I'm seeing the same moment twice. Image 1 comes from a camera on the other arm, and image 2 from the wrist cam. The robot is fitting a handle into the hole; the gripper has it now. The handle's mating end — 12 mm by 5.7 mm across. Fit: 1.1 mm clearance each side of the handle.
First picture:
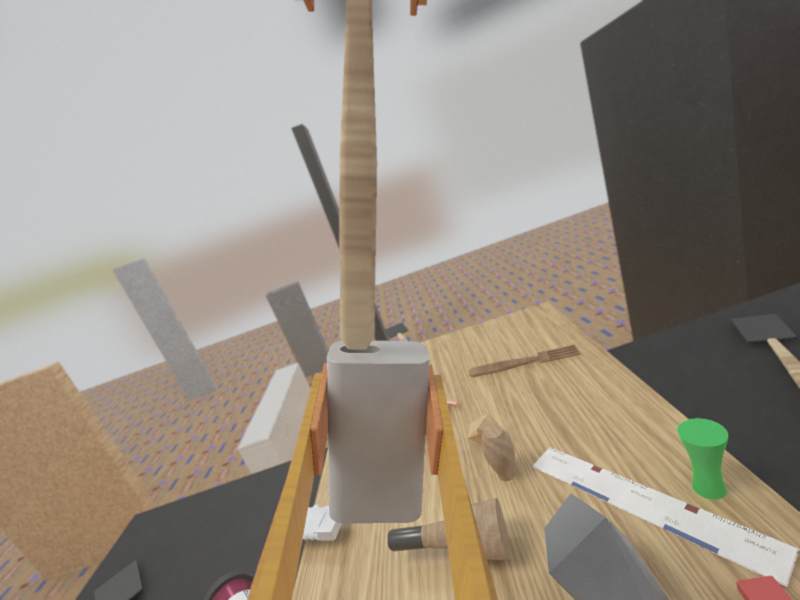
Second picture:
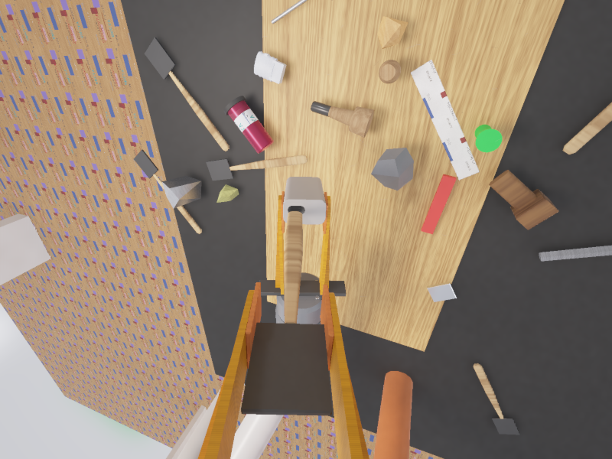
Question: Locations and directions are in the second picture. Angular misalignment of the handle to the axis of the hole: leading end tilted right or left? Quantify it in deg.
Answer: 0 degrees
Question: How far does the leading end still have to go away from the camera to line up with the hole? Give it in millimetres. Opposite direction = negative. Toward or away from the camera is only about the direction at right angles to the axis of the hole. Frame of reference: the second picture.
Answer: -2.1
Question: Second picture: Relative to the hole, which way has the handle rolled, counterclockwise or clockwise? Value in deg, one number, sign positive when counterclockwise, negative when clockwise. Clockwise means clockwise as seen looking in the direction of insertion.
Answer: -2
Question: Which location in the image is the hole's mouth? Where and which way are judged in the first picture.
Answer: [360, 349]
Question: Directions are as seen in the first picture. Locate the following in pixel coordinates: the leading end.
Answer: [357, 347]
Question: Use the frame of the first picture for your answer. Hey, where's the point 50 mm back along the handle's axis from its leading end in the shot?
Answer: [358, 201]
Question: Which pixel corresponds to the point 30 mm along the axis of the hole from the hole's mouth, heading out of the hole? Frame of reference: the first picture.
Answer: [360, 266]
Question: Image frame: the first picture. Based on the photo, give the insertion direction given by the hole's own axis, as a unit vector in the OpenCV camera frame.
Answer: [-0.03, 0.97, 0.23]
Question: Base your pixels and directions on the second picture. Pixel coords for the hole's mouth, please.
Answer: [296, 210]
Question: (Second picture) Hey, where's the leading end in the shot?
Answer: [295, 213]
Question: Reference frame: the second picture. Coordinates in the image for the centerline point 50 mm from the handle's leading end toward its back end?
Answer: [293, 243]
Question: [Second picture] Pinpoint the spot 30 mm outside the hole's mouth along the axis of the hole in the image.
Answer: [295, 226]
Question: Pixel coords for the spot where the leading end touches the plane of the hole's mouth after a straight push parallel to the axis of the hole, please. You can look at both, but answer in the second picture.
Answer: [295, 212]
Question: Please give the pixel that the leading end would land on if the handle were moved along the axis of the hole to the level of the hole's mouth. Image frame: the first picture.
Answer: [357, 351]
